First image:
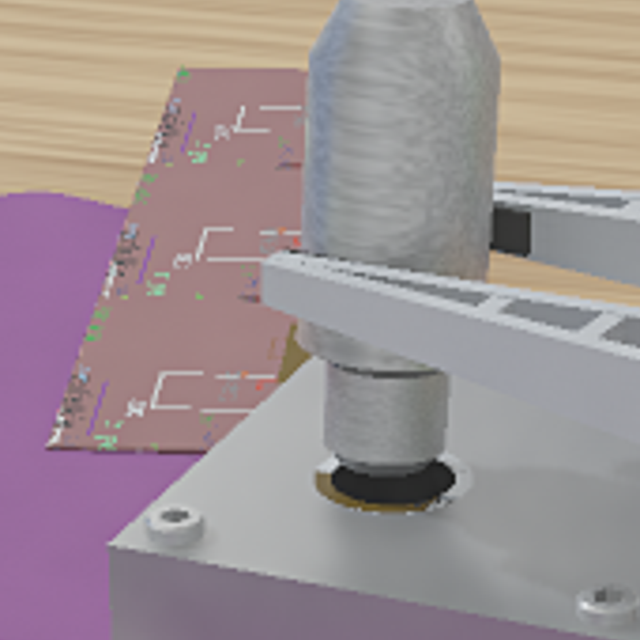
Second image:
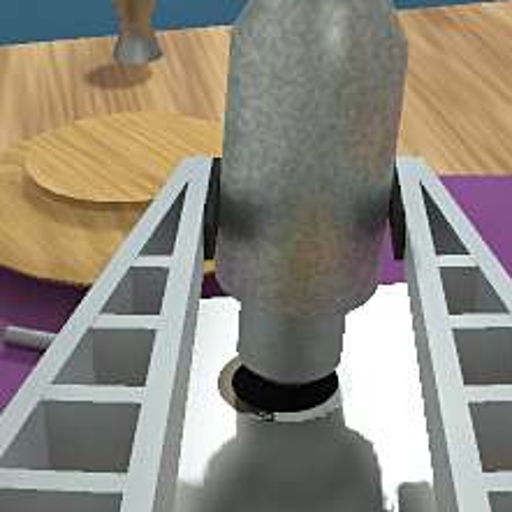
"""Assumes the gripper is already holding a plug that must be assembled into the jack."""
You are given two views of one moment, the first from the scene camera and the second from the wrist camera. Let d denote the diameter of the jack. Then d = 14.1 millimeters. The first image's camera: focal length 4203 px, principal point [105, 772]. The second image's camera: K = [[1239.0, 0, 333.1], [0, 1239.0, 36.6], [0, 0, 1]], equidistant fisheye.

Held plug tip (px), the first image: [383, 460]
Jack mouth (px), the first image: [393, 478]
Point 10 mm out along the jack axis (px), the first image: [393, 396]
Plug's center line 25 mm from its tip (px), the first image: [395, 244]
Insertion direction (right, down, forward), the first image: [0.03, 0.87, 0.48]
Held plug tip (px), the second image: [287, 364]
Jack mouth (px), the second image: [285, 381]
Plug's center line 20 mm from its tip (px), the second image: [300, 232]
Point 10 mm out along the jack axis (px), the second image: [283, 317]
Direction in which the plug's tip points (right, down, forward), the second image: [-0.10, 0.94, 0.33]
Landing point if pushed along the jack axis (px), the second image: [288, 374]
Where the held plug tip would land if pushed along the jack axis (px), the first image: [383, 474]
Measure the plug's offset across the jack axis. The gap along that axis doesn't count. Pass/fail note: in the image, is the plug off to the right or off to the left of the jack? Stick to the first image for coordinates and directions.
Off to the left
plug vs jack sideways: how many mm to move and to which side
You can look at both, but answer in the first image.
1 mm, right
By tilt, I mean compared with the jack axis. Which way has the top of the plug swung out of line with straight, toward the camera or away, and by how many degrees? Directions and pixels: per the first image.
Away from the camera, 5°
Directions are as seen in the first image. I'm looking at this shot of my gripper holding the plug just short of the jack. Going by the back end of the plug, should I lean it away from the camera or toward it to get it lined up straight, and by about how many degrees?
Toward the camera, 5°
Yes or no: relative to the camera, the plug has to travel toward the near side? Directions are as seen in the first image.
Yes
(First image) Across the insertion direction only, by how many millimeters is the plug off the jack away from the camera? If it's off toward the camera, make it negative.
+1 mm
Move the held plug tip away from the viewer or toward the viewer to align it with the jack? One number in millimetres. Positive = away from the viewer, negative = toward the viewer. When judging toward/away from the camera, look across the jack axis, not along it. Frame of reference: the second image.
-1
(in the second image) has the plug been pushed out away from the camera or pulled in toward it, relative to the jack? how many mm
pushed out away from the camera, 1 mm
